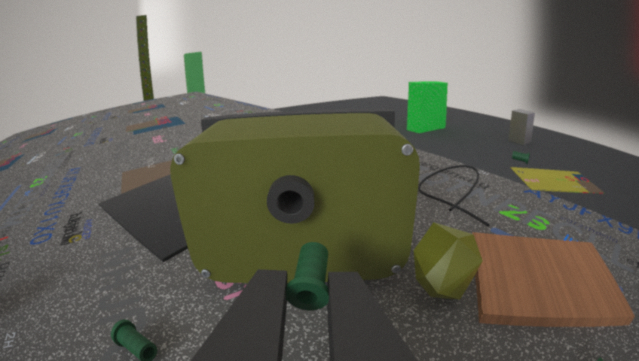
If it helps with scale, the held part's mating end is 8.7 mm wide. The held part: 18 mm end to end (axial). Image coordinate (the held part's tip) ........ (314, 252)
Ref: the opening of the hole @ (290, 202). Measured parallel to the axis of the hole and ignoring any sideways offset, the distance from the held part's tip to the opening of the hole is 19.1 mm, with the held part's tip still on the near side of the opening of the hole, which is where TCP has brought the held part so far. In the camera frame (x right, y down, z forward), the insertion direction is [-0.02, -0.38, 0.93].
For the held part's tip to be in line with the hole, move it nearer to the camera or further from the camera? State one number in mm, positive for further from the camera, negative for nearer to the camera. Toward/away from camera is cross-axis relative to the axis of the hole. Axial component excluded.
-7.1
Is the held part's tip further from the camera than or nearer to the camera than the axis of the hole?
further
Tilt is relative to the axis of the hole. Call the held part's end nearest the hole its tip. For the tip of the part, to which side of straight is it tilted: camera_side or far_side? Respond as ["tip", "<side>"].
["tip", "camera_side"]
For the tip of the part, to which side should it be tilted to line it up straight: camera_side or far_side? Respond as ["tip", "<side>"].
["tip", "far_side"]
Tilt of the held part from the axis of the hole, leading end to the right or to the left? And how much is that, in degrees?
right, 6°
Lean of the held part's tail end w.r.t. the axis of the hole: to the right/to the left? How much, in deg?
left, 6°
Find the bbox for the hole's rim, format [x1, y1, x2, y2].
[277, 191, 303, 214]
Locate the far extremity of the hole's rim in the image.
(289, 214)
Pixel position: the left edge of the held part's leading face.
(300, 250)
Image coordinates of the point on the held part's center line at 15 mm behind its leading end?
(308, 288)
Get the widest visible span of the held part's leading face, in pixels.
28 px
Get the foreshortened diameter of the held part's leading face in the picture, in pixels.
21 px
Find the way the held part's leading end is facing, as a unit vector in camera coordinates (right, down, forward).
[0.10, -0.48, 0.87]
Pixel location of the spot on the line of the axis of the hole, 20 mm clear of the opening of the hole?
(285, 233)
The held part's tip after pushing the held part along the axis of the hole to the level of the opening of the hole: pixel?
(314, 222)
